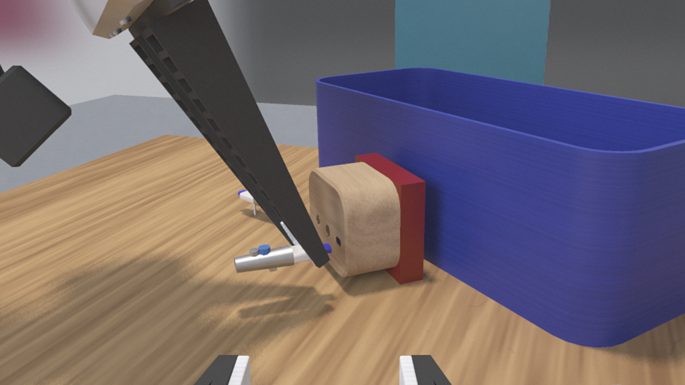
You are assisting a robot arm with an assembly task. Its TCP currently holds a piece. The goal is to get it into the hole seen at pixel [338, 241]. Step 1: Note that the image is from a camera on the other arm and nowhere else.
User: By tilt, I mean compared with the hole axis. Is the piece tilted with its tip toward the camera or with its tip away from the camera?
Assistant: It's tilted 3° with its tip toward the camera.
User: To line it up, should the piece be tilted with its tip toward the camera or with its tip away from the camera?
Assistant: Tilt it 3° with its tip away from the camera.
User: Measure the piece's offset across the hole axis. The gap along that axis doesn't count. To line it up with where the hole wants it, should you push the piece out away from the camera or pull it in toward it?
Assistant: Push out
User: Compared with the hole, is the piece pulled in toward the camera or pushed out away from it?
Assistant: Pulled in
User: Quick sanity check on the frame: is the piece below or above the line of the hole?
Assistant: Below
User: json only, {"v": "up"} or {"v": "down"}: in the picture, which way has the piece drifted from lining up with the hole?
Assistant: {"v": "down"}
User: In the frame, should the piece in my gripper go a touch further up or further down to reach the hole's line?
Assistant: up
